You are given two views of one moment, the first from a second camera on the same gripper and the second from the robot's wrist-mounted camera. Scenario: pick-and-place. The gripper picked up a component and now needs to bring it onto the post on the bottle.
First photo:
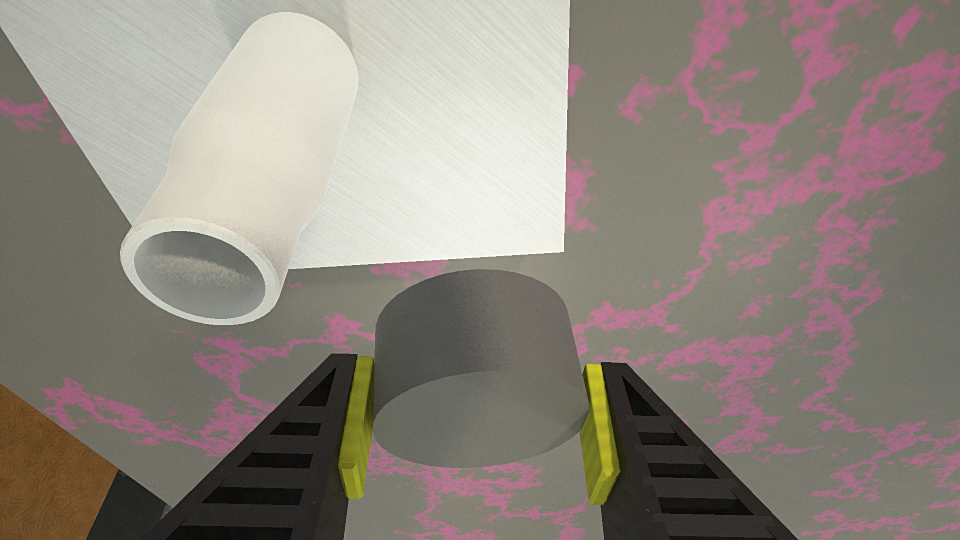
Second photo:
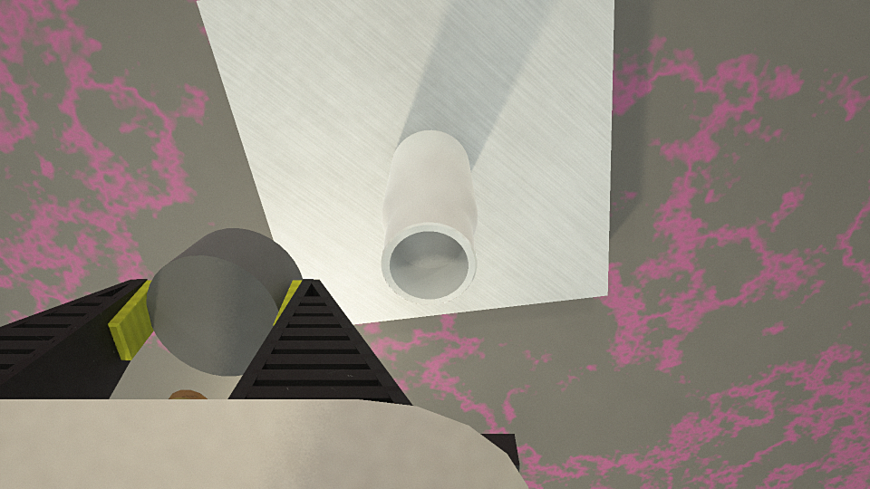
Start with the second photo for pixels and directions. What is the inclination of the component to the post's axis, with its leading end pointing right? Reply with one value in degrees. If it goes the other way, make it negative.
7
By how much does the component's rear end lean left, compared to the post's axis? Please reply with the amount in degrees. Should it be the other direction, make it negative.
7
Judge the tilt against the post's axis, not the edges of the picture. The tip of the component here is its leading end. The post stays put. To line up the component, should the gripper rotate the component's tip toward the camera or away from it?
Rotate the tip 3° toward the camera.
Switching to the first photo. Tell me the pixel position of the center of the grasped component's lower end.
[472, 329]
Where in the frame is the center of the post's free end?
[201, 278]
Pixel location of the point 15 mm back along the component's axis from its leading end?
[481, 421]
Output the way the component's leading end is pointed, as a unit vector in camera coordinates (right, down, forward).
[-0.09, -0.77, 0.63]
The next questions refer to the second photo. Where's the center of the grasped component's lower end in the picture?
[245, 285]
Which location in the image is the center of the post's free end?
[429, 266]
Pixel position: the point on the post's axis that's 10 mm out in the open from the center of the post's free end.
[428, 288]
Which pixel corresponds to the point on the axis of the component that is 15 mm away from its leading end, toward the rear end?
[215, 317]
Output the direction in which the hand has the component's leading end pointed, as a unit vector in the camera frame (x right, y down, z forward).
[0.09, -0.39, 0.91]
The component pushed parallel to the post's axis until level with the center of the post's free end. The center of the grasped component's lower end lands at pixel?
[256, 266]
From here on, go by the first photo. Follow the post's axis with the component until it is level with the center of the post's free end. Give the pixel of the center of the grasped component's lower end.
[473, 288]
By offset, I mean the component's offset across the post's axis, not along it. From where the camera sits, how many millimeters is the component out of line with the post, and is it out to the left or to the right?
41.7 mm, to the right
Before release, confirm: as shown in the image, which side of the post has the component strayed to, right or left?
Right
